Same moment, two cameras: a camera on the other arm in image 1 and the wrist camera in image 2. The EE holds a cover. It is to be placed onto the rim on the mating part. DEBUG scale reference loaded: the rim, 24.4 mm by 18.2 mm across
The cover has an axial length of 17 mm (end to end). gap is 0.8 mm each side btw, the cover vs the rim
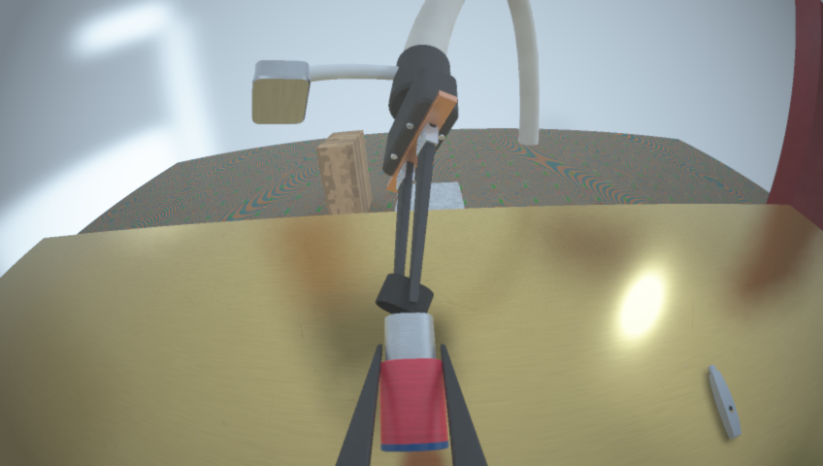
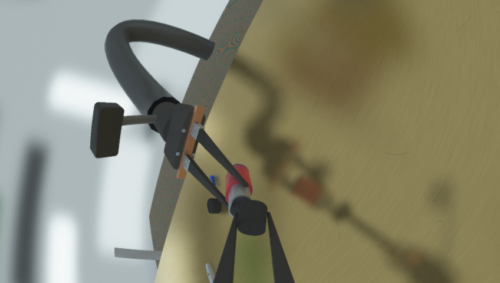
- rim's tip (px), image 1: (408, 319)
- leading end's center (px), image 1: (398, 312)
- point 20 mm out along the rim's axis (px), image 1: (407, 283)
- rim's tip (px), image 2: (240, 207)
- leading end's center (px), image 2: (253, 210)
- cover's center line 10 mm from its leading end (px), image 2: (252, 220)
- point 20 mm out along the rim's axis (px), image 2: (241, 221)
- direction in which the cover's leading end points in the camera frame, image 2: [0.12, -0.58, 0.81]
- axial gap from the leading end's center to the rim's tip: 7.4 mm
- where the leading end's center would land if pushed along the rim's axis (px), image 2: (252, 205)
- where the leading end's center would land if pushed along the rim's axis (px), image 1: (399, 325)
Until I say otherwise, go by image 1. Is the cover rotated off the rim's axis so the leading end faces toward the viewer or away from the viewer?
away
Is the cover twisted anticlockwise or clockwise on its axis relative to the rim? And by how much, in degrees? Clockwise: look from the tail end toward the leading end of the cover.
19.6 degrees anticlockwise
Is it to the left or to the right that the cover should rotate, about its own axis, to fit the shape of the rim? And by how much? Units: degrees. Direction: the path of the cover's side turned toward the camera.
19.6 degrees left
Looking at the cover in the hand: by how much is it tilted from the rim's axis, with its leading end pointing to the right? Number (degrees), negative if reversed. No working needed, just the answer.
-24.1
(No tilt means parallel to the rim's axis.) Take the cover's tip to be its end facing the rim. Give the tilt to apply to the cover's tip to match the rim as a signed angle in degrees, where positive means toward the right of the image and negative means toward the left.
+24.1°
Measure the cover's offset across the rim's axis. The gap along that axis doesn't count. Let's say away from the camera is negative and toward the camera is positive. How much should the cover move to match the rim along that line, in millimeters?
+9.4 mm
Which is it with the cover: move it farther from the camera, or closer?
Move it closer to the camera, 9.4 mm.
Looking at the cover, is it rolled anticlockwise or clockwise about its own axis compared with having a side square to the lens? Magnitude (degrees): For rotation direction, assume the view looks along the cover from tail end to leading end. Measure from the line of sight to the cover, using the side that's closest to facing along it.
12.5 degrees anticlockwise
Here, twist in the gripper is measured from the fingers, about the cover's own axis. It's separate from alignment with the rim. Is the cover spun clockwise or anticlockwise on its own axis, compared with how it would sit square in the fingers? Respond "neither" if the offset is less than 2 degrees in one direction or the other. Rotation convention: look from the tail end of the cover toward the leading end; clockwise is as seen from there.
neither
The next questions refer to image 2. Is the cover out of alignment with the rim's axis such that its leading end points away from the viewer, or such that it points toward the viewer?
toward
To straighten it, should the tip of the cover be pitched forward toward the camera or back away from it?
The tip should be pitched back away from the camera.
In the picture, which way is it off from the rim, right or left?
right
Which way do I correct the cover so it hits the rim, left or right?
left
